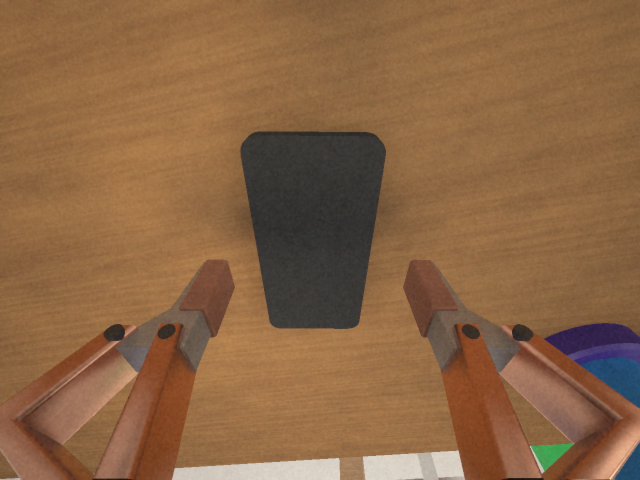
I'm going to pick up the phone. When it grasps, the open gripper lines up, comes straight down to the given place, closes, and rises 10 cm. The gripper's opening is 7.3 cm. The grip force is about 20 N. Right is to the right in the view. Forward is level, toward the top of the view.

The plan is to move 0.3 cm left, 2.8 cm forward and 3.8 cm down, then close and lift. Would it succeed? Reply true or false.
true

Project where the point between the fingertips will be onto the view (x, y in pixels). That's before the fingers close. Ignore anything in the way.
(312, 176)

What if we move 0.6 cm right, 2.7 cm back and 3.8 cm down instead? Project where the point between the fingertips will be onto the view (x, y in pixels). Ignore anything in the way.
(329, 263)

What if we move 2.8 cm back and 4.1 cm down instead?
(319, 262)

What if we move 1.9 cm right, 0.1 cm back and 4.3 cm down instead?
(352, 222)

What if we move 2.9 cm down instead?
(319, 235)

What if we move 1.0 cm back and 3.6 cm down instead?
(319, 243)

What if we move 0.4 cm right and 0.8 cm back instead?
(329, 287)

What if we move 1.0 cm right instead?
(341, 274)

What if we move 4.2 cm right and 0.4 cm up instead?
(421, 280)
